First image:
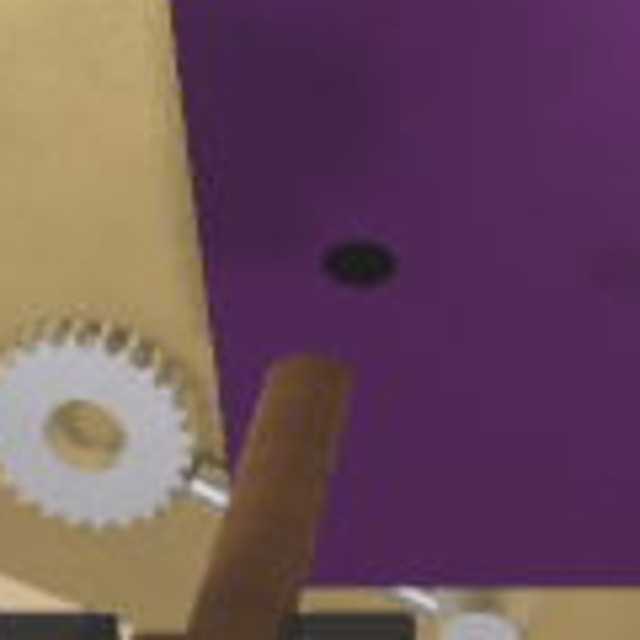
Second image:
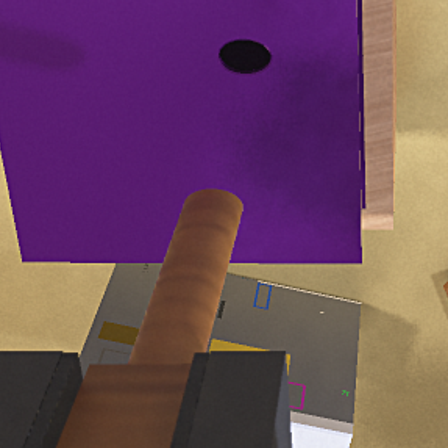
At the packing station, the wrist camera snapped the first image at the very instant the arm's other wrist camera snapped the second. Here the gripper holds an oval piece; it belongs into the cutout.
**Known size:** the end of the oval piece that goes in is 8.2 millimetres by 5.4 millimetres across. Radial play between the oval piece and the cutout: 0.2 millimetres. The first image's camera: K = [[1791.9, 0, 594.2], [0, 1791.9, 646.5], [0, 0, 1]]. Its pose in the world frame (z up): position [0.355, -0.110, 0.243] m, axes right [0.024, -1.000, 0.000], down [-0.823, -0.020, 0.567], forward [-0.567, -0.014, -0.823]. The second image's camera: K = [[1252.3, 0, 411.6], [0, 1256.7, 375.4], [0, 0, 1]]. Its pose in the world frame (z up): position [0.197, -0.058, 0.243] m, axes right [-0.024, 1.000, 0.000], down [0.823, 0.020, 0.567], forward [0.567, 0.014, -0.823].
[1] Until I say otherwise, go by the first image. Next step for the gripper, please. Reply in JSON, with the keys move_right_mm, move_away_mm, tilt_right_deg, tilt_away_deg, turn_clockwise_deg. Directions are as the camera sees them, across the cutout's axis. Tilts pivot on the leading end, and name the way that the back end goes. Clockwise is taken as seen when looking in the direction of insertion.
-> {"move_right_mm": 1.8, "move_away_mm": 5.5, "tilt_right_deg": 0, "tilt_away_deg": -2, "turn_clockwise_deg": 0}
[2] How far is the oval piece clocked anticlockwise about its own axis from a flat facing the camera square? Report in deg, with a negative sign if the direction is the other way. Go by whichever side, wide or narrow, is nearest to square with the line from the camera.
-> 19
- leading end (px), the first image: [309, 378]
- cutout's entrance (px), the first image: [359, 265]
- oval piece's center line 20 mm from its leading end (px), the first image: [279, 486]
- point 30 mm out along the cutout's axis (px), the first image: [328, 378]
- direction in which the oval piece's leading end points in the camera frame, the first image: [0.00, -0.59, 0.81]
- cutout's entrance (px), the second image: [244, 57]
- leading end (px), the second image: [213, 206]
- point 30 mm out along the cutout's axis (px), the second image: [221, 132]
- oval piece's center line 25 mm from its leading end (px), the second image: [186, 295]
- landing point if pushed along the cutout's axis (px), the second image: [246, 91]
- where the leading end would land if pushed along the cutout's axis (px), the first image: [357, 217]
